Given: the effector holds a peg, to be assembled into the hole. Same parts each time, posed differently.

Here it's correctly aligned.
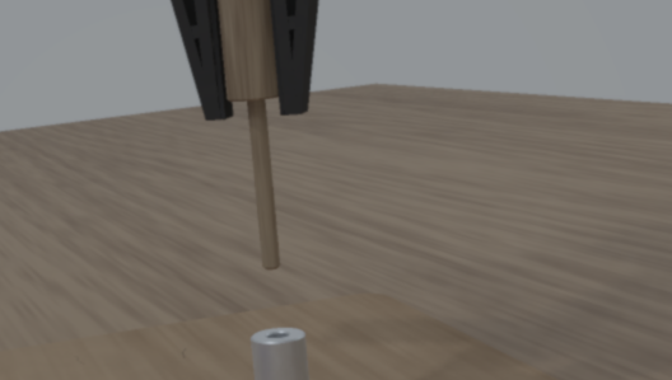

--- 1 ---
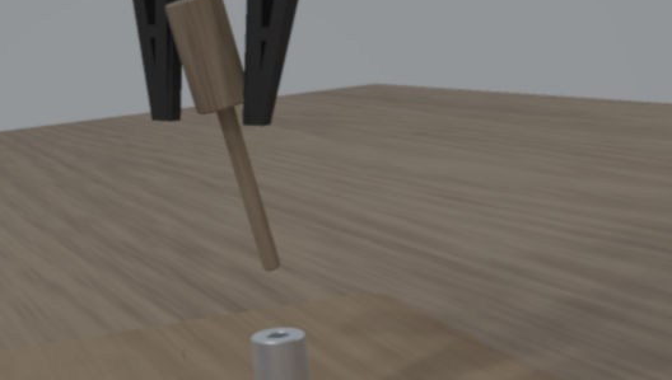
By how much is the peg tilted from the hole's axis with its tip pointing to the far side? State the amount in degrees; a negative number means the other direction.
3

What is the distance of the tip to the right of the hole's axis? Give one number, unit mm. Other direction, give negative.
0.3

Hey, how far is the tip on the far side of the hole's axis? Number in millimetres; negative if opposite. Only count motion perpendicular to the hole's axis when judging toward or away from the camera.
0.1
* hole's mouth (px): (277, 334)
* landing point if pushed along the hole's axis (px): (278, 334)
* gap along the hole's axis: 16.6 mm

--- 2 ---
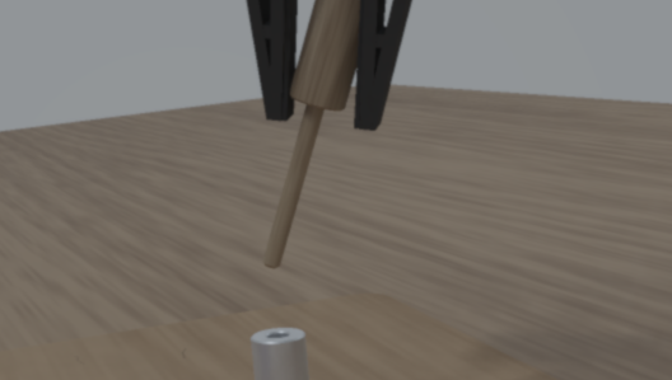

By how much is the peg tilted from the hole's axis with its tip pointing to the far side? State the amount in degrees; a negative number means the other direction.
6

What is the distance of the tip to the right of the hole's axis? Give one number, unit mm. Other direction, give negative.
-0.2

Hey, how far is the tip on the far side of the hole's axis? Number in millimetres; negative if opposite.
0.1
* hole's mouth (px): (277, 334)
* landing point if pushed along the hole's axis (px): (276, 334)
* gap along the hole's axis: 17.3 mm

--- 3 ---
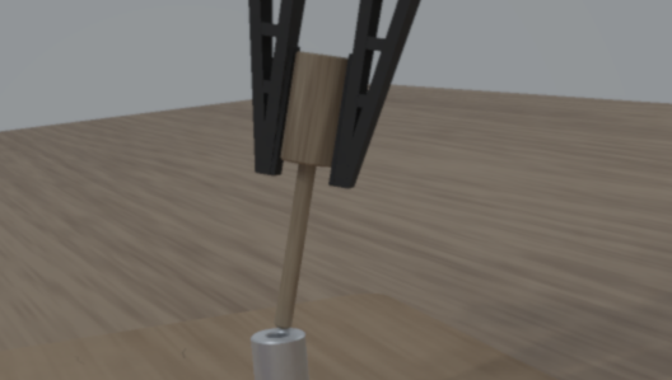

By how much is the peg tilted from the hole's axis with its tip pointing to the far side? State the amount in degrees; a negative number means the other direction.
-2

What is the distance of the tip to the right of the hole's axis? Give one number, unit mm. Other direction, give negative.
1.3

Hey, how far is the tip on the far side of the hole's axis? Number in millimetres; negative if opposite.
4.3
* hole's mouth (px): (277, 334)
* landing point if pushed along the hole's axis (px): (282, 329)
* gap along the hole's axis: 0.5 mm

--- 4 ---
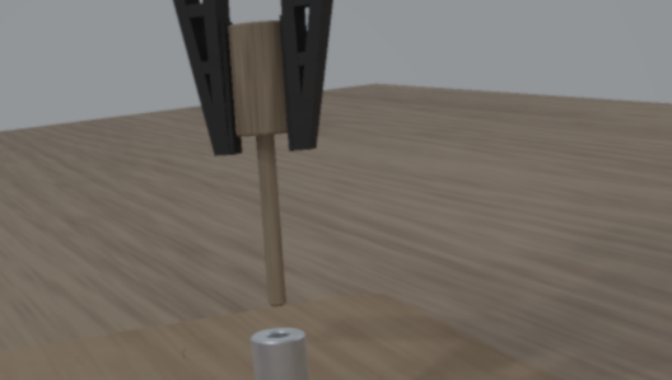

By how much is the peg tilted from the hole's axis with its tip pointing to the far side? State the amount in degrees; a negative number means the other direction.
-5

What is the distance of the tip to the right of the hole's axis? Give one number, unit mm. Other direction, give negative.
0.6

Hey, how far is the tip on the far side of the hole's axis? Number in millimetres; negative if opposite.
-2.6
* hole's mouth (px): (277, 334)
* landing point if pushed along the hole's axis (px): (280, 337)
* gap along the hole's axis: 8.0 mm

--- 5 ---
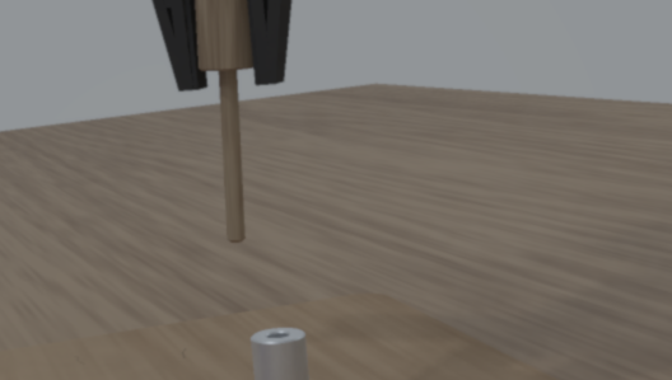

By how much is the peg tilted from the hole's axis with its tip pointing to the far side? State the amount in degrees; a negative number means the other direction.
1

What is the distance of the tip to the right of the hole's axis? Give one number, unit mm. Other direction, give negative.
-7.9

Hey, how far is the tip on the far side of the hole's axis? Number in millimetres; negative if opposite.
-1.4
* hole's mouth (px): (277, 334)
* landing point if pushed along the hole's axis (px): (245, 339)
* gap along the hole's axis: 24.5 mm

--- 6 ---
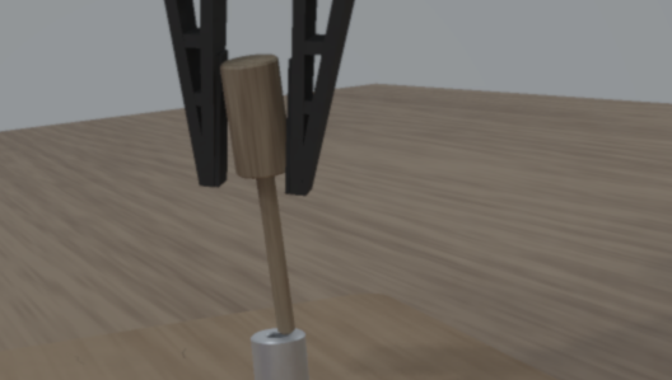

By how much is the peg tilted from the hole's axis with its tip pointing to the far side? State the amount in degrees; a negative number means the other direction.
8

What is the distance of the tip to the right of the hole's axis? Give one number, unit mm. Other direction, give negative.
2.2

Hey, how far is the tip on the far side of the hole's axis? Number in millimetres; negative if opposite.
-0.7
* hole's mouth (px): (277, 334)
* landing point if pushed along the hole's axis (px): (287, 334)
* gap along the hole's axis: 0.6 mm

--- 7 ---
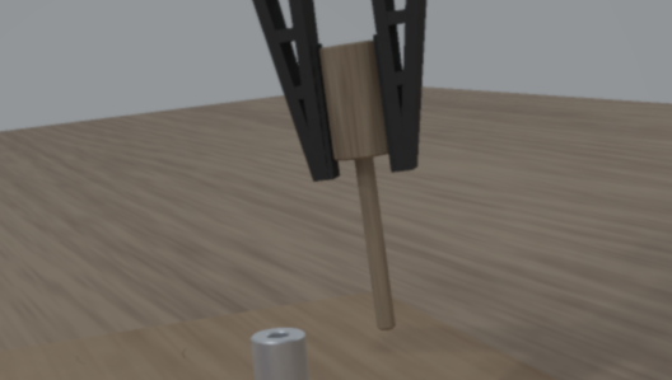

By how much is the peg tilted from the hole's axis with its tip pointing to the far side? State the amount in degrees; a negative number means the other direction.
-3

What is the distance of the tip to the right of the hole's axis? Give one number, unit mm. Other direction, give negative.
26.2

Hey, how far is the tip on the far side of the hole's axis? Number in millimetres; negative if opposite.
-7.1
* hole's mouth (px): (277, 334)
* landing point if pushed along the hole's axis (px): (387, 334)
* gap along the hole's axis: 1.2 mm
